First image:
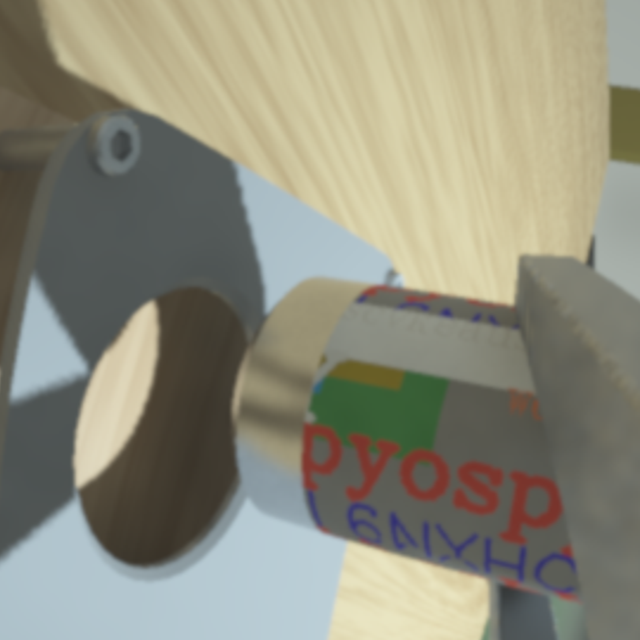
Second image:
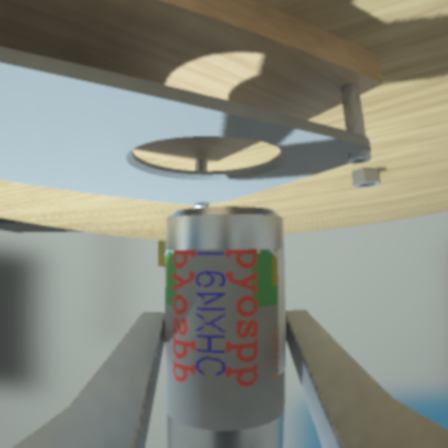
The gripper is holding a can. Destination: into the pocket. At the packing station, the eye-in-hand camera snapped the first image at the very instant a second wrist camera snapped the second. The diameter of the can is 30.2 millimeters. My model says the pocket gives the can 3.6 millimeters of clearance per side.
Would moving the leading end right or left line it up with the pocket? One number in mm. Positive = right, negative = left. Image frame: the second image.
-4.6

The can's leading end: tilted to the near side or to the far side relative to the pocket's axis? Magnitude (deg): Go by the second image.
1° to the near side

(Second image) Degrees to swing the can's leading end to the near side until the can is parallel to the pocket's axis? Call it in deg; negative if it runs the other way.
-1

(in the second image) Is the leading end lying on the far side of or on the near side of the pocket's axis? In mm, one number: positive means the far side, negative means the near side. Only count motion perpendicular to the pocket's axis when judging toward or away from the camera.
7.1
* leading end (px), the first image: (292, 395)
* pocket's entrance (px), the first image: (189, 433)
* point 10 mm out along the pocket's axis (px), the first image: (252, 452)
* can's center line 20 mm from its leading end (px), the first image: (445, 429)
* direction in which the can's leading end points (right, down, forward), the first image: [-0.93, -0.20, 0.32]
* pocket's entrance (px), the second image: (206, 162)
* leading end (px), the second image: (224, 213)
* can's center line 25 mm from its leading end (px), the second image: (225, 308)
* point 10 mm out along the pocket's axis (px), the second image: (206, 201)
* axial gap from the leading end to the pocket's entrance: 11.9 mm
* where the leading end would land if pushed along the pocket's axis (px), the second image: (224, 169)
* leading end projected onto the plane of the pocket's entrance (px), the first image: (216, 377)

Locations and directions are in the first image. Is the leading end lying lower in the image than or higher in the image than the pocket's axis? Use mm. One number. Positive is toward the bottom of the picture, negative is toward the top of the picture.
-8.0

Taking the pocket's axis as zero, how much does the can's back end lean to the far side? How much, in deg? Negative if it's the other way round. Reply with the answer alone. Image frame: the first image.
1

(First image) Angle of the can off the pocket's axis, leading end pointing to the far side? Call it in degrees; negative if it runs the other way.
-1
